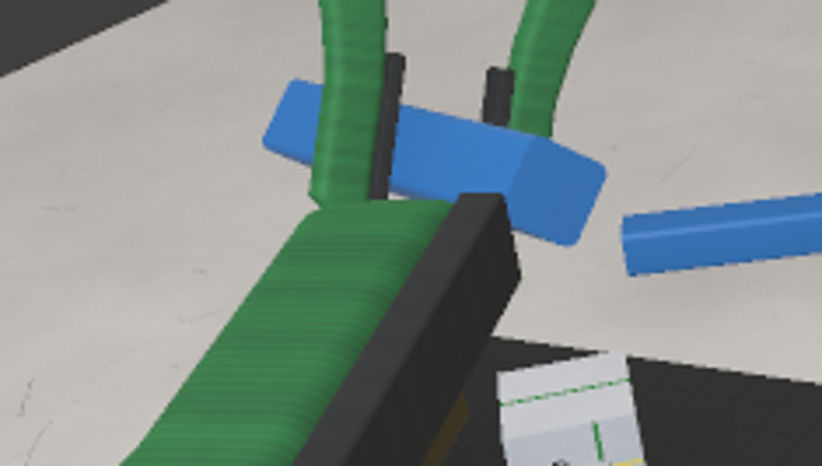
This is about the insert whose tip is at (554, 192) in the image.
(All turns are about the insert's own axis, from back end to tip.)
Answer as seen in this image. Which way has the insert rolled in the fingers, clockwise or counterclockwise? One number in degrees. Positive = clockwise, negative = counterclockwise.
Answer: 17
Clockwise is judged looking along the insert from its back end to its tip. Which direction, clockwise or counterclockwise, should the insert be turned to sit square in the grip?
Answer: clockwise
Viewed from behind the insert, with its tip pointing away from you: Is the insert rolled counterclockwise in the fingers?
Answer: yes
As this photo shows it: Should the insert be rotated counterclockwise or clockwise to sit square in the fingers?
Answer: counterclockwise
